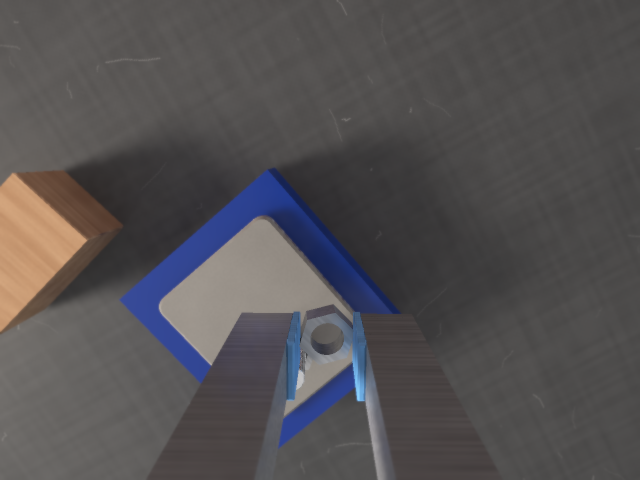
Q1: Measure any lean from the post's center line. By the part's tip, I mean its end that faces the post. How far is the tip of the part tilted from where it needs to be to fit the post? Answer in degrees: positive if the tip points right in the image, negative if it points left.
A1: -3.8°
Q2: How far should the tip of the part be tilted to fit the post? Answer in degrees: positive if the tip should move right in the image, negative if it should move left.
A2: +3.8°
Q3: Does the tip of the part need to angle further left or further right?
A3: Further right
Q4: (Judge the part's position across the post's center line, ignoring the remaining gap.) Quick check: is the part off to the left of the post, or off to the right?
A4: It's off to the right.
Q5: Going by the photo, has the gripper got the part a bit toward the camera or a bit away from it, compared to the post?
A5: A bit toward the camera, 18.0 mm.
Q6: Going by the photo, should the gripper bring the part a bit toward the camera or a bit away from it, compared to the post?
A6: A bit away from the camera, 18.0 mm.
